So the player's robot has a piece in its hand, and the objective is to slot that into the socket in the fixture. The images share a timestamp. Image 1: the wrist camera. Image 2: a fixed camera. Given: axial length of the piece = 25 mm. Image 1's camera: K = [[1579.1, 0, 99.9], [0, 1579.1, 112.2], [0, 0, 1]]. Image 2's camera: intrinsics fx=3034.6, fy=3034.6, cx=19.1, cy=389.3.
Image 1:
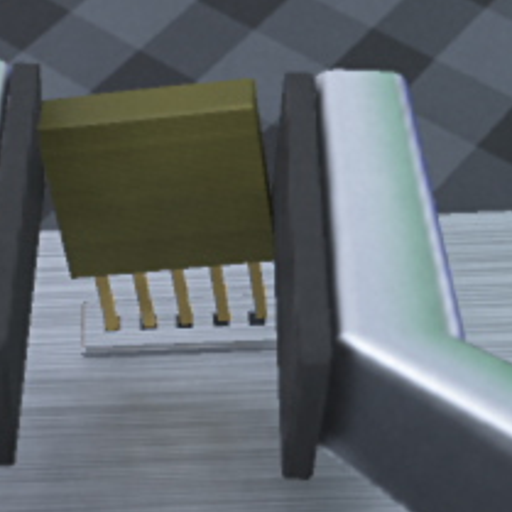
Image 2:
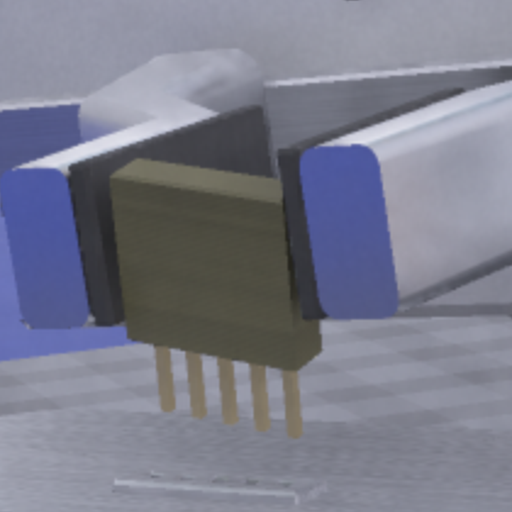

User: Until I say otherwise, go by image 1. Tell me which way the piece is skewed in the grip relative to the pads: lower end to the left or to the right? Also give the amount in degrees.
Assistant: 11° right
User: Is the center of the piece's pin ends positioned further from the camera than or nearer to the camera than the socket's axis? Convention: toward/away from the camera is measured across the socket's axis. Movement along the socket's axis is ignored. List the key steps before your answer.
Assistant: Image 1: lower end at (186, 320), socket at (184, 320)
Image 2: lower end at (231, 422), socket at (218, 479)
Let g be the gap along the axis, d the offset away from image 1's camera, and s the offset to the right in image 1
s ≈ 0.2 mm
In image 1 it looks 0.0 mm out along the axis: 0.59 g + 0.81 d = 0.0
In image 2 it looks 5.2 mm out along the axis: 0.98 g - 0.19 d + 0.12 s = 5.2
Solving: g = 4.6 mm, d = -3.4 mm
So: nearer
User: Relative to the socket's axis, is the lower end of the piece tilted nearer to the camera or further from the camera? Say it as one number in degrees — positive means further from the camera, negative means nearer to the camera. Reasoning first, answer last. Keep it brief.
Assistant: Lower end at (186, 320)
20 mm back along its center line: (152, 145)
If it were straight, that would be at (180, 178)
The difference has a component of 39.6 px further from the camera
At about 8.82 px/mm, that's 39.6 / 8.82 = 4.5 mm
Its rear end leans asin(4.5 / 20) = 13° that way, so its lower end points nearer to the camera
So: -13
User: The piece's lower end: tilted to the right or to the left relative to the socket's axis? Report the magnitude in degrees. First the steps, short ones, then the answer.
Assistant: Lower end at (186, 320)
20 mm back along its center line: (152, 145)
If it were straight, that would be at (180, 178)
The difference has a component of 26.7 px to the left
At about 11.81 px/mm, that's 26.7 / 11.81 = 2.3 mm
Its rear end leans asin(2.3 / 20) = 7° that way, so its lower end points to the right
So: 7° right
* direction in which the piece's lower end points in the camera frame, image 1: [0.18, 0.82, 0.54]
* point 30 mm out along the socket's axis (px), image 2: (194, 157)
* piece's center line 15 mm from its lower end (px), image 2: (216, 275)
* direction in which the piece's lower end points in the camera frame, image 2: [0.12, 0.90, 0.43]
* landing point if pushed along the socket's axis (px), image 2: (234, 470)
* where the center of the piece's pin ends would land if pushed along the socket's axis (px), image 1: (187, 349)
